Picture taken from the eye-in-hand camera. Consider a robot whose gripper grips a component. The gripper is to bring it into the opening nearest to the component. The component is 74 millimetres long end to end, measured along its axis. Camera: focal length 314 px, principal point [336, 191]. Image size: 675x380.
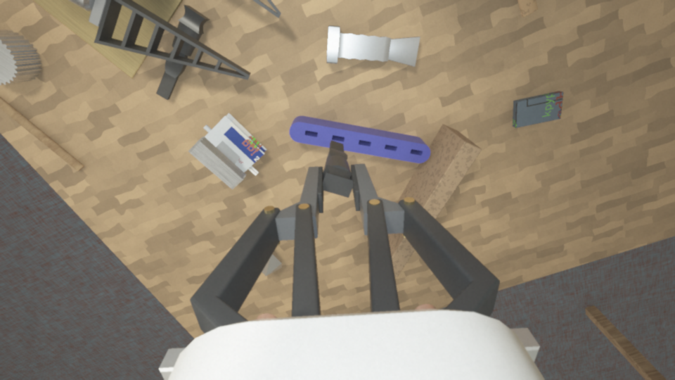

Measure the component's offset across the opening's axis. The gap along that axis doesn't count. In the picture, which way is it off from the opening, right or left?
left
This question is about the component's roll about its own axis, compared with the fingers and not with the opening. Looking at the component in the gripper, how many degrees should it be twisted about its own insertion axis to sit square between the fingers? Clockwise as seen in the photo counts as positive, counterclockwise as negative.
-21°
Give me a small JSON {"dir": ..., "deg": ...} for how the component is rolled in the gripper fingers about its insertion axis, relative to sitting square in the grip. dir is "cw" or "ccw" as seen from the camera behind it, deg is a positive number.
{"dir": "cw", "deg": 21}
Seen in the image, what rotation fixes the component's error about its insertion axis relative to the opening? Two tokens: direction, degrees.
anticlockwise 8
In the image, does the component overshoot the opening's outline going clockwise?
Yes.
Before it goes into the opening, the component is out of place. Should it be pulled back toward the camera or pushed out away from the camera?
Pushed out
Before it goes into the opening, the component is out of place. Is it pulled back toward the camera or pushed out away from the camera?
Pulled back
